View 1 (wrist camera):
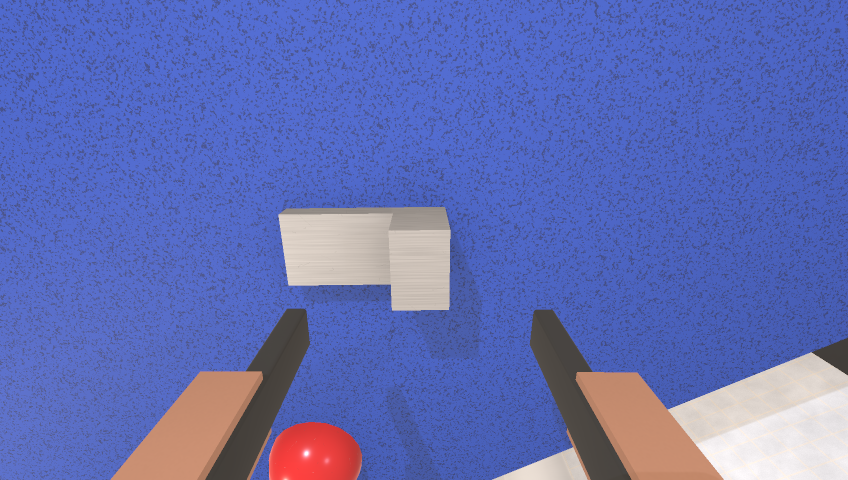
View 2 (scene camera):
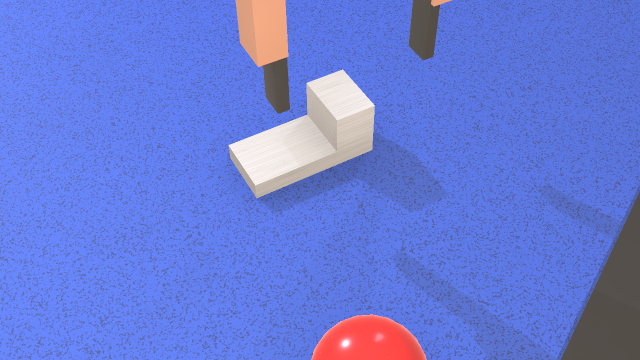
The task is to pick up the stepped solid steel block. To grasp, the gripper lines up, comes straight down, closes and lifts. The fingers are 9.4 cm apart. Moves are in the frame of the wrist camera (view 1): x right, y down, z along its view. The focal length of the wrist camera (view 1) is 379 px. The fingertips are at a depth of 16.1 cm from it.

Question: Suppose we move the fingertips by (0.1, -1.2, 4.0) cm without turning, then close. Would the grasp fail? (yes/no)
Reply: no
